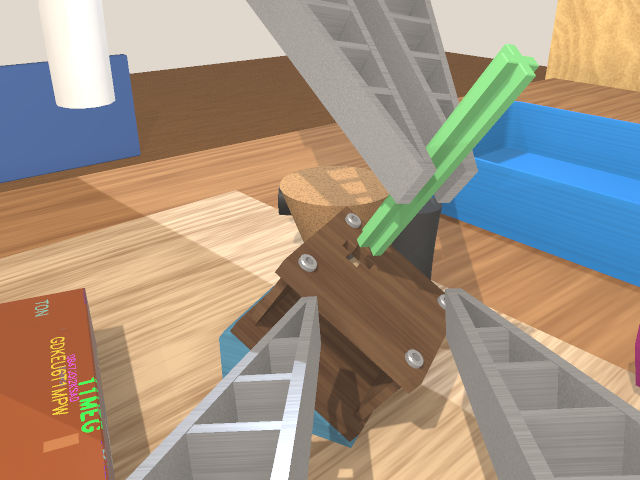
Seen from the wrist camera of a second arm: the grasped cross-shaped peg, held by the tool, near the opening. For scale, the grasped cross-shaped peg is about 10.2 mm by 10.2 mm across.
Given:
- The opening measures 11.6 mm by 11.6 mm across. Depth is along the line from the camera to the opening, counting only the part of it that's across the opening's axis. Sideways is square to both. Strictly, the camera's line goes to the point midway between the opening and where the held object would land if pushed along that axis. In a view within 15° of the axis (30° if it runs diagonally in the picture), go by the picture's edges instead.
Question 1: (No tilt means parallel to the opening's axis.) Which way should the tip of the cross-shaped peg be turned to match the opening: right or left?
Left
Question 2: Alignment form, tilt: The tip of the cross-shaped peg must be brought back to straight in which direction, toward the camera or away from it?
The tip must be brought back 12.5° toward the camera.
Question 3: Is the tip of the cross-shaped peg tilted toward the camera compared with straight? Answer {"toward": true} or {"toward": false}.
{"toward": false}
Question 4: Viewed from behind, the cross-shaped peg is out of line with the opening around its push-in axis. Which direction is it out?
Clockwise
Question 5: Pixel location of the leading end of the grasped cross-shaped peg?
[371, 242]
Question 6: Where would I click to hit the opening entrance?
[359, 254]
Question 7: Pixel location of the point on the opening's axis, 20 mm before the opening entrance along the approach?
[394, 214]
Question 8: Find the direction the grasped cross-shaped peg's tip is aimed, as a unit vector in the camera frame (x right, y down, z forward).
[-0.38, 0.55, 0.74]
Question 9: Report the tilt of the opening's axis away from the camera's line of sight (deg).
55.7°
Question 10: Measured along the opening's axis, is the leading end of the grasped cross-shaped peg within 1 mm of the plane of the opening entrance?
No
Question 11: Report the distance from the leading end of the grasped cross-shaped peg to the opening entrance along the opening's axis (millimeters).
6.6 mm
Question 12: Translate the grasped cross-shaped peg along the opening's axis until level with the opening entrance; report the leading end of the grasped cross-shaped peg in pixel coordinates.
[360, 255]
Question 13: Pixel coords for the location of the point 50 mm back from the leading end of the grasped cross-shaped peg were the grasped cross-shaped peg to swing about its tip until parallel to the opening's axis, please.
[473, 126]
